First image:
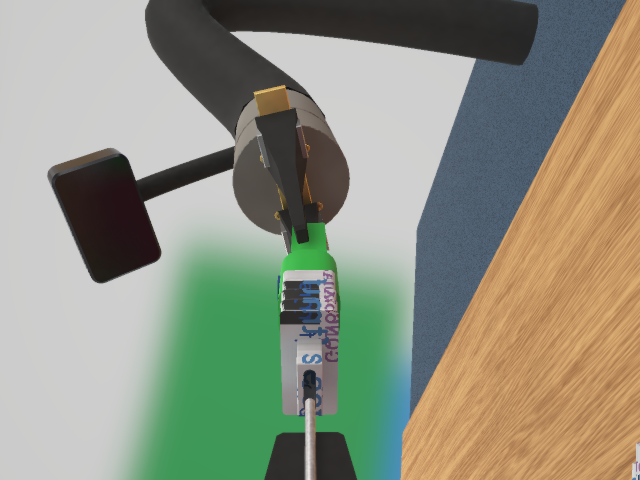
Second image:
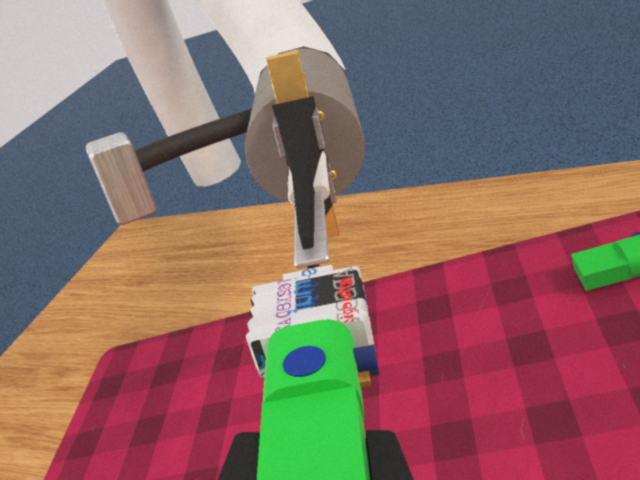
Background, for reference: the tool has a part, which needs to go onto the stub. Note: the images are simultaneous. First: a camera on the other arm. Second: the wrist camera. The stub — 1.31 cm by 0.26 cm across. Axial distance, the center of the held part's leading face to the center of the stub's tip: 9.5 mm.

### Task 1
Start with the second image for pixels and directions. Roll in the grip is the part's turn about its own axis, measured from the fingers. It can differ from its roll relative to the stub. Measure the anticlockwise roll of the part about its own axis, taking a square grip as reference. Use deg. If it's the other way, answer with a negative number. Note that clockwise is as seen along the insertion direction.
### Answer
12
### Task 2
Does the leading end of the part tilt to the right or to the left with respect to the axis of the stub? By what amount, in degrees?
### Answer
0°
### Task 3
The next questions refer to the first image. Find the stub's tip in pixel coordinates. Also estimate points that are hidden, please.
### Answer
[310, 417]
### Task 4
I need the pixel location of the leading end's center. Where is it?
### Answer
[309, 391]
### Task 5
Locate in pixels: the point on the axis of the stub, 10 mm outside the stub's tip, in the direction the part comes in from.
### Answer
[309, 393]
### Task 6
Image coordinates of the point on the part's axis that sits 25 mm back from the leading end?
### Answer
[309, 340]
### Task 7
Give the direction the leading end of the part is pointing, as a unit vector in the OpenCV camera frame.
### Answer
[0.02, 0.40, -0.92]
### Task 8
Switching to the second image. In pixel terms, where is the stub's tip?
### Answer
[311, 263]
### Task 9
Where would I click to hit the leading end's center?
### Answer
[309, 277]
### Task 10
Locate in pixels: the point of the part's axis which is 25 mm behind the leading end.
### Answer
[310, 319]
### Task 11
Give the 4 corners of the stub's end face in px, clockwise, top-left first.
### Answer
[295, 264], [327, 258], [327, 261], [296, 267]
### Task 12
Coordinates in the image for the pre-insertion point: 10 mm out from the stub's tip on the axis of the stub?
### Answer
[312, 277]
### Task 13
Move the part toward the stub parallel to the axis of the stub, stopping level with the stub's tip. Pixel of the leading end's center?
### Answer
[308, 263]
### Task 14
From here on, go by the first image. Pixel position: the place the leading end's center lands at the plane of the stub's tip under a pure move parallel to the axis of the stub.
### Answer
[309, 414]
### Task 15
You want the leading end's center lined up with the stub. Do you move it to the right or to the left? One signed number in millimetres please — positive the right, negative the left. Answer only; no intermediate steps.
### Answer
0.0
